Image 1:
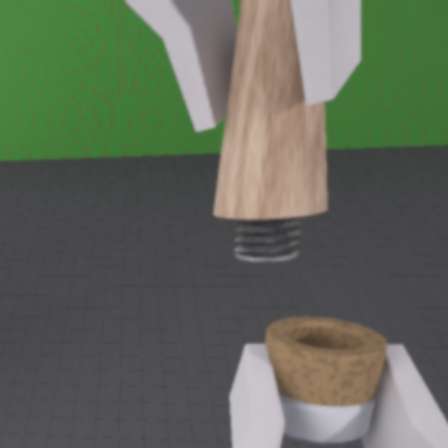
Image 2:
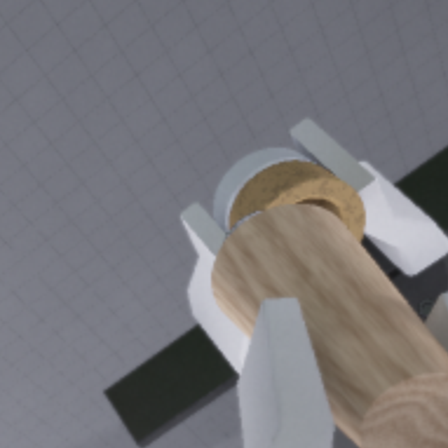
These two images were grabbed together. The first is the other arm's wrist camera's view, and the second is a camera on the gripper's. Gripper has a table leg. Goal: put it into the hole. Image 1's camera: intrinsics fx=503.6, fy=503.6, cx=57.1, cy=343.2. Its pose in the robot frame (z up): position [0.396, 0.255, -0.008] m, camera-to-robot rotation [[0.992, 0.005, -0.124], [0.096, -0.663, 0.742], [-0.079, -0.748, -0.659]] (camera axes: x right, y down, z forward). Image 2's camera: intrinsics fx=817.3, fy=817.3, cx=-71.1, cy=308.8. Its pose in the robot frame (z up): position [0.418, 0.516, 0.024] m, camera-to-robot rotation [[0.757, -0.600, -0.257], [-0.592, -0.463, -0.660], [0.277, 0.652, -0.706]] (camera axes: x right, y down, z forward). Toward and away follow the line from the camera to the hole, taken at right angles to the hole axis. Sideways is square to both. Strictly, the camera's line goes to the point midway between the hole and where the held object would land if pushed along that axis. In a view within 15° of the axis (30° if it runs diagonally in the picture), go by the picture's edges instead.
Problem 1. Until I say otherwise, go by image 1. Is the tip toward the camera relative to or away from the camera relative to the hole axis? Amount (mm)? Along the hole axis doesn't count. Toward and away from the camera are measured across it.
Away, 11.6 mm
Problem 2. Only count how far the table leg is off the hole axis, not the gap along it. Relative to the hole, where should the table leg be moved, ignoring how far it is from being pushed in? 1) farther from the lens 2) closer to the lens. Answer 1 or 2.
2
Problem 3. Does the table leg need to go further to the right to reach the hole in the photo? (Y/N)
Y
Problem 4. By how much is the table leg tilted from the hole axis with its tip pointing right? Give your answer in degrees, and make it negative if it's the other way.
3.4
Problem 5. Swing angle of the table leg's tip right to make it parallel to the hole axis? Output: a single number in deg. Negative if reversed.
-3.4
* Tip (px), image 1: [265, 256]
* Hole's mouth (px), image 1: [324, 334]
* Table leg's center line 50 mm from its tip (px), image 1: [277, 38]
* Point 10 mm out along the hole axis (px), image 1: [331, 295]
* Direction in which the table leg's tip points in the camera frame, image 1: [0.09, 0.93, 0.35]
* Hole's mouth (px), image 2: [308, 234]
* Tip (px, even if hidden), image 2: [259, 244]
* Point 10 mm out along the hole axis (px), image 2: [331, 252]
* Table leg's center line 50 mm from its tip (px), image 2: [384, 382]
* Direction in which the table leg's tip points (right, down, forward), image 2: [-0.01, -0.48, 0.88]
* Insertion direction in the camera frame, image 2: [-0.07, -0.47, 0.88]
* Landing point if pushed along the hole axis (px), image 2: [228, 216]
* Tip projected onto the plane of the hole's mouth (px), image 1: [259, 312]
